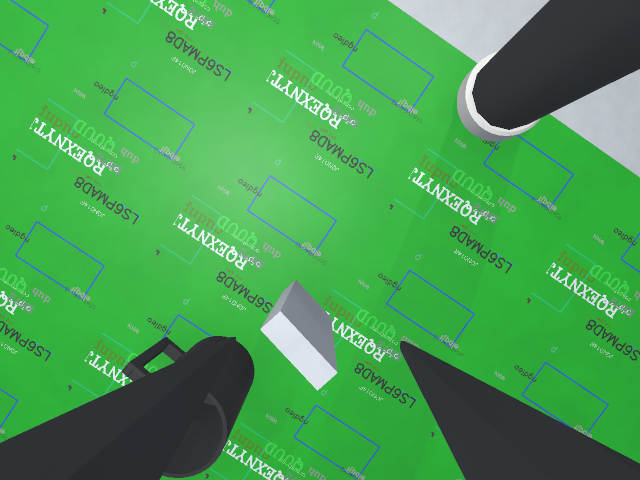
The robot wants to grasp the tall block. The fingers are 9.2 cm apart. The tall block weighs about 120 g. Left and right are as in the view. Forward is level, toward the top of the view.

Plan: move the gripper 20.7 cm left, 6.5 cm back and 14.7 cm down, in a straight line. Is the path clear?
No

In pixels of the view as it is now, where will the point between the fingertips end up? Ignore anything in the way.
(141, 340)

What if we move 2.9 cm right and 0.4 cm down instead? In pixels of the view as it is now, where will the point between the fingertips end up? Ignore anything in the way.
(368, 339)

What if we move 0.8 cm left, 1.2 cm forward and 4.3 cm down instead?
(307, 299)

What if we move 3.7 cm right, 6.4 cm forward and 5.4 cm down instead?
(366, 228)

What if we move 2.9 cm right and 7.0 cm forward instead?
(370, 216)
